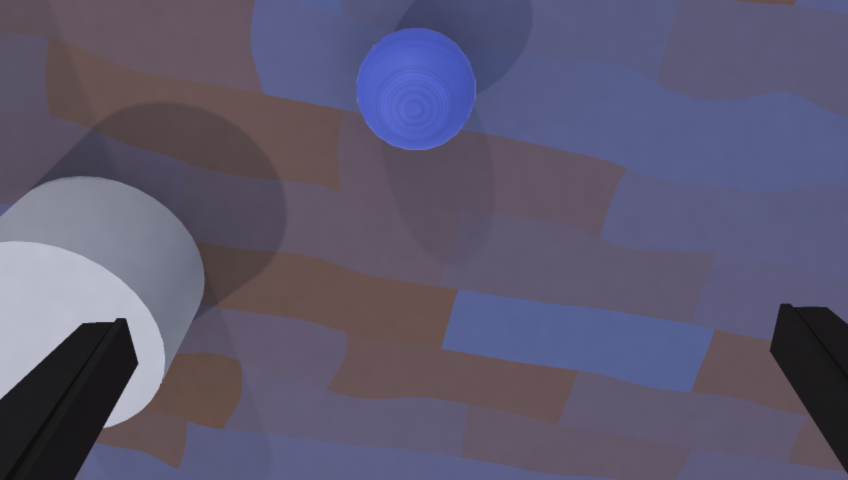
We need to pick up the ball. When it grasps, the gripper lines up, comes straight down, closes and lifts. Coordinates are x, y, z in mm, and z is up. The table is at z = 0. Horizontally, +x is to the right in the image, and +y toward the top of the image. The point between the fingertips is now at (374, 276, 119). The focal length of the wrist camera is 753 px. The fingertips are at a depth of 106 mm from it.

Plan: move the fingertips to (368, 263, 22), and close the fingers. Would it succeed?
No
